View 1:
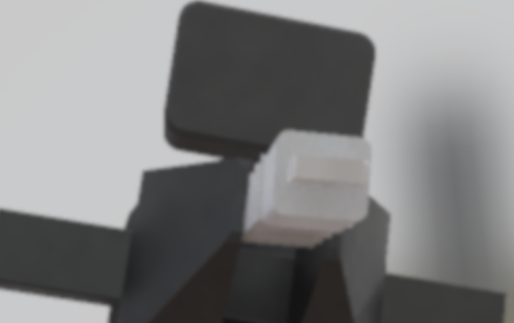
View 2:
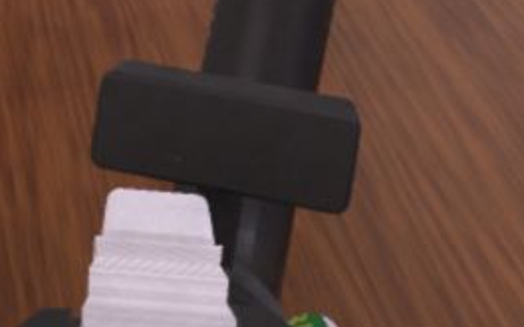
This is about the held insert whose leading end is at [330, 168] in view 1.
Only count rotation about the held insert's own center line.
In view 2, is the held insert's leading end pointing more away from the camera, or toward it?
away

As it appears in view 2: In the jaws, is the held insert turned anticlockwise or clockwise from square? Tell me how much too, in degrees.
5° clockwise

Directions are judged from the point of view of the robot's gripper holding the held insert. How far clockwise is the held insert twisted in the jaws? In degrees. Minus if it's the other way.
+5

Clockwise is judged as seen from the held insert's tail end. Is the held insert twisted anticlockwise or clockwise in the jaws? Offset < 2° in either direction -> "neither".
clockwise

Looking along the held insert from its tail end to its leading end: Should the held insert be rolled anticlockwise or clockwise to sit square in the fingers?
anticlockwise
